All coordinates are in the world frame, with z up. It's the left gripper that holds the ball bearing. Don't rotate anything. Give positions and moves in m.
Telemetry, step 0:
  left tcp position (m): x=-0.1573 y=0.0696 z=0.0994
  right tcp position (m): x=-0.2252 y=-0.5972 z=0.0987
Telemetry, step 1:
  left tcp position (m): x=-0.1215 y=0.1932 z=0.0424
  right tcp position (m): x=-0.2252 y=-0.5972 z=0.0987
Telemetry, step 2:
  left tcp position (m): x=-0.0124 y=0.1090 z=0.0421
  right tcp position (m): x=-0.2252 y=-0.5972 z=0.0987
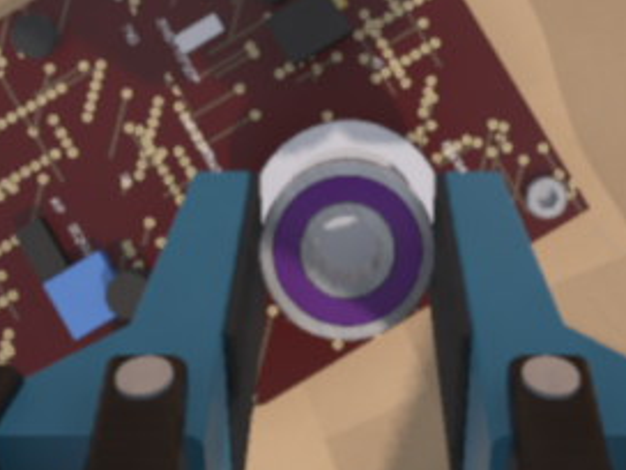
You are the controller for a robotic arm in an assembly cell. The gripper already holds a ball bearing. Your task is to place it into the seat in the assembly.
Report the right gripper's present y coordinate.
-0.5972 m
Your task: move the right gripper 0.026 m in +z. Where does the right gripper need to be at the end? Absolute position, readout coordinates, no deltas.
x=-0.2252 y=-0.5972 z=0.1247
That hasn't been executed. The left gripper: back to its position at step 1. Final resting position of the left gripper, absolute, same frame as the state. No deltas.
x=-0.1215 y=0.1932 z=0.0424
